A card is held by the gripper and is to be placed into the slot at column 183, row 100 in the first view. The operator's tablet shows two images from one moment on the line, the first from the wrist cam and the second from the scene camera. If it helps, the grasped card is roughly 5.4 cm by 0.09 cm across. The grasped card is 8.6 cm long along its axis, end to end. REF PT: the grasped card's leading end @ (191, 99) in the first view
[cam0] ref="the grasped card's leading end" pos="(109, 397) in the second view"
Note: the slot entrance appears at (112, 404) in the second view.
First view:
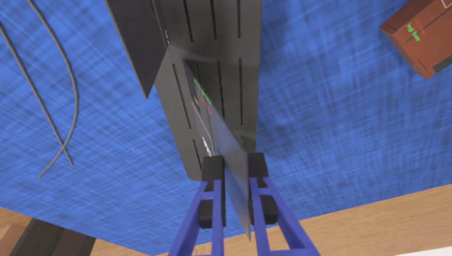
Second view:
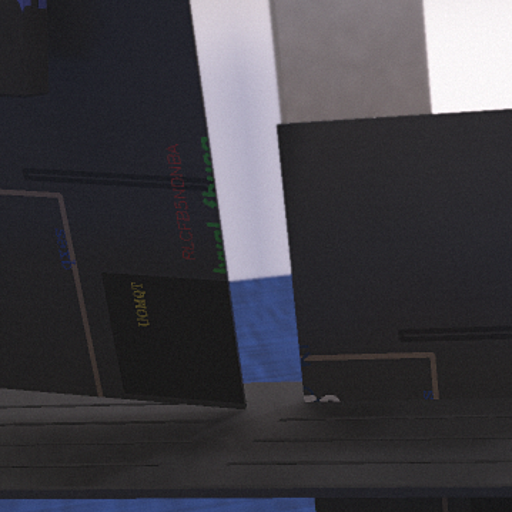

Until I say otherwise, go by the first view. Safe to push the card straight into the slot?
Not yet. Tilt the card's tail end 16.4° to the left and 12.7° further from the camera, pivoting on its tip. Move the card 5.2 mm to the left and 4.9 mm further from the camera. Then guide it straight in.
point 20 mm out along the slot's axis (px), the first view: (179, 120)
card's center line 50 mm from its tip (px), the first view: (215, 145)
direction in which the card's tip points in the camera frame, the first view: [-0.36, -0.55, 0.76]
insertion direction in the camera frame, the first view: [-0.04, -0.70, 0.72]
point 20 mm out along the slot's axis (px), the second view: (99, 303)
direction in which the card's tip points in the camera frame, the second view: [0.04, 0.84, 0.54]
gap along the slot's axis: 3.2 mm
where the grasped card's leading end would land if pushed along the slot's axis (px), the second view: (111, 413)
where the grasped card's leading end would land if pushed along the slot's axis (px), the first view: (192, 96)
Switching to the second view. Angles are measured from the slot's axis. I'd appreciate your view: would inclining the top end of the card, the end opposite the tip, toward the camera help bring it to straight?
No
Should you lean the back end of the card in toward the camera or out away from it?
away
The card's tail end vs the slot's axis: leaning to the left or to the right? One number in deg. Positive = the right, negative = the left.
-3.1
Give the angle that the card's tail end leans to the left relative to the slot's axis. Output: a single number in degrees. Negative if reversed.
3.1
